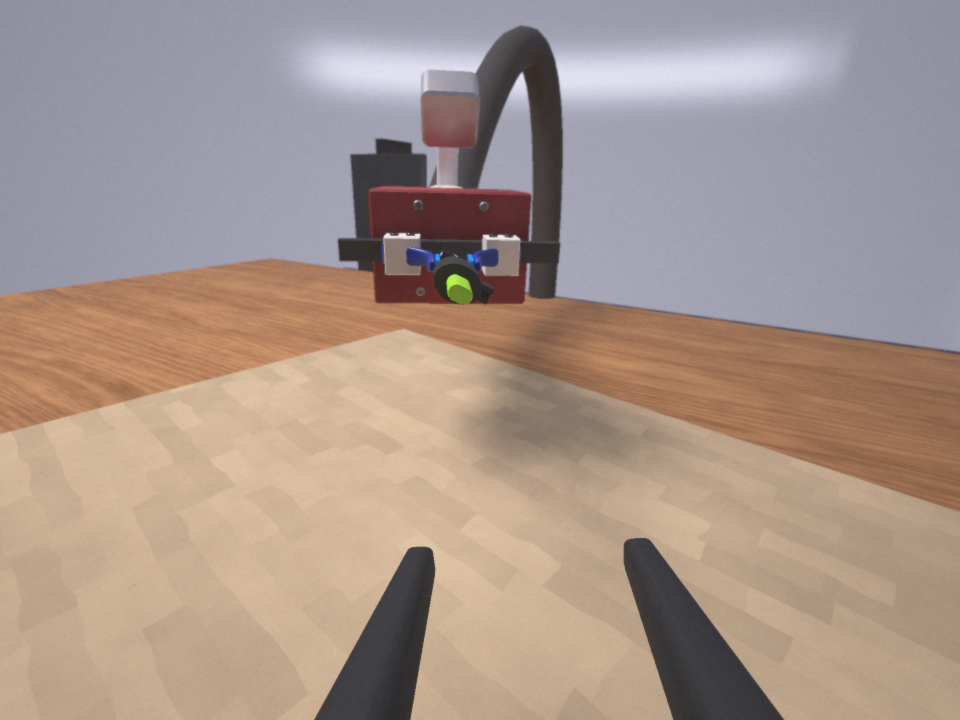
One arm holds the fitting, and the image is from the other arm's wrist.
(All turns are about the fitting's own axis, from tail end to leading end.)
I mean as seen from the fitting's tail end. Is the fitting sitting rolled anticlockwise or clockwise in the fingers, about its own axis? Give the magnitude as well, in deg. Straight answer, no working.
27° anticlockwise

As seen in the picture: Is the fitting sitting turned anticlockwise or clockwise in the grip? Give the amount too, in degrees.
27° clockwise
